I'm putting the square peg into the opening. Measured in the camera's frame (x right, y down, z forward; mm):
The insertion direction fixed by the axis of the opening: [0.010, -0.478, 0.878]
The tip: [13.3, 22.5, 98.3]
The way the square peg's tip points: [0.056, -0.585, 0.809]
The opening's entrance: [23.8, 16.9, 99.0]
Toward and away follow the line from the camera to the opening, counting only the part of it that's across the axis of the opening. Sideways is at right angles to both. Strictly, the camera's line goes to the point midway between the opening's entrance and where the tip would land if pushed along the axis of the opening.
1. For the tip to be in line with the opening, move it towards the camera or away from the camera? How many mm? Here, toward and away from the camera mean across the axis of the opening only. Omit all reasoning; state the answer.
towards, 1.6 mm
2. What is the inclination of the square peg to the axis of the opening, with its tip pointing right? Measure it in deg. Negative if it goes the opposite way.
5
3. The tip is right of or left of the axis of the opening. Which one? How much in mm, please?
left, 11.4 mm
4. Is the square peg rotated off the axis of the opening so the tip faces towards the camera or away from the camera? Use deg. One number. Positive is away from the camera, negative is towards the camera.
-6
